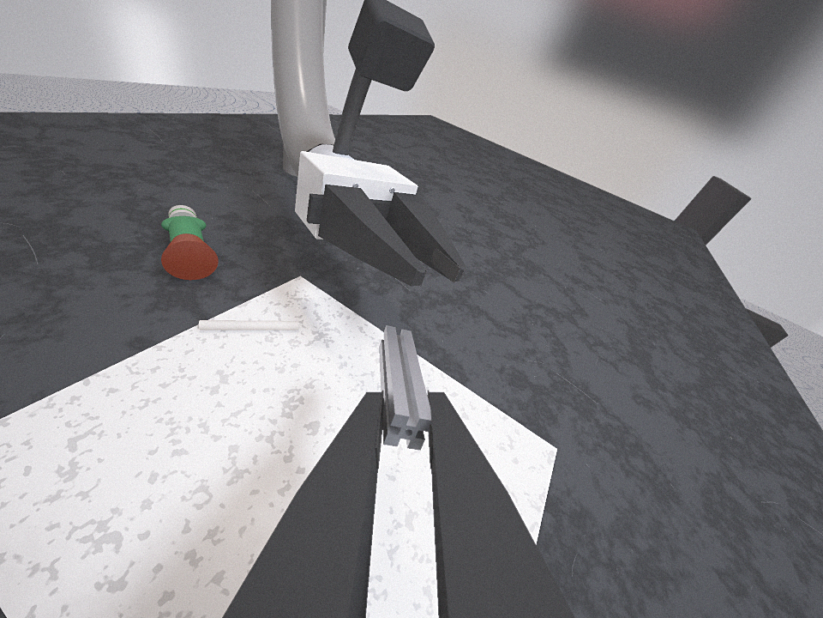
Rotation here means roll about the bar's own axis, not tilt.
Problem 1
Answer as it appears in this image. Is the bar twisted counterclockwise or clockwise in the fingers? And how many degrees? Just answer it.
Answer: 18 degrees clockwise

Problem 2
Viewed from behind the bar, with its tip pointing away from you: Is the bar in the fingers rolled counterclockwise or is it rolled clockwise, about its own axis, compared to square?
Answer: Clockwise

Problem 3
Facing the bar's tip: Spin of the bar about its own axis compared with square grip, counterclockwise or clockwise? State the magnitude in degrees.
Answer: 18 degrees counterclockwise

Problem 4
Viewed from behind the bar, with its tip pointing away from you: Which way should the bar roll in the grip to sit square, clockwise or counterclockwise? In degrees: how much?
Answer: 18 degrees counterclockwise
